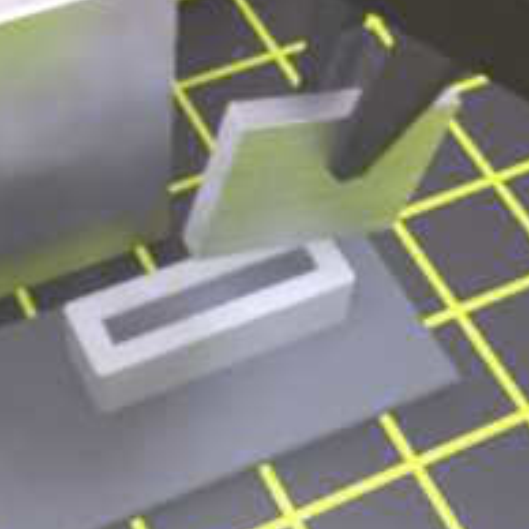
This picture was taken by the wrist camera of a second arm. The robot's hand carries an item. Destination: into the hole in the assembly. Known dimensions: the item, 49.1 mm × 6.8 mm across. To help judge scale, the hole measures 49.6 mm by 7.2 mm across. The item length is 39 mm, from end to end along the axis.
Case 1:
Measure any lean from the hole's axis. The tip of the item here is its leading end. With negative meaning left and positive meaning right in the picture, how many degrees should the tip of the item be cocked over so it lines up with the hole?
11°
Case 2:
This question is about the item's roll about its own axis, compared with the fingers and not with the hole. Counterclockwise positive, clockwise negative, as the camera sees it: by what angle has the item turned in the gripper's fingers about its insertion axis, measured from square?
-8°
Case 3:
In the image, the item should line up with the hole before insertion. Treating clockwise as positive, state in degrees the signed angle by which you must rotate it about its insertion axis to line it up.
-3°
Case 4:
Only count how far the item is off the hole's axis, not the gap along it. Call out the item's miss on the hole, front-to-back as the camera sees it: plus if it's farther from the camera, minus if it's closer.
+9.9 mm
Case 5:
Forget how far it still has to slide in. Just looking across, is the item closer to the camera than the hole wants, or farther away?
farther away
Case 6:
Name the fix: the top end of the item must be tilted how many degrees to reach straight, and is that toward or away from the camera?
6 degrees toward the camera
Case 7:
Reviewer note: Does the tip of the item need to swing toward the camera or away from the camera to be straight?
The tip needs to swing 6° away from the camera.
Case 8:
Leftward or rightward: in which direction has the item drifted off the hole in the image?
Rightward
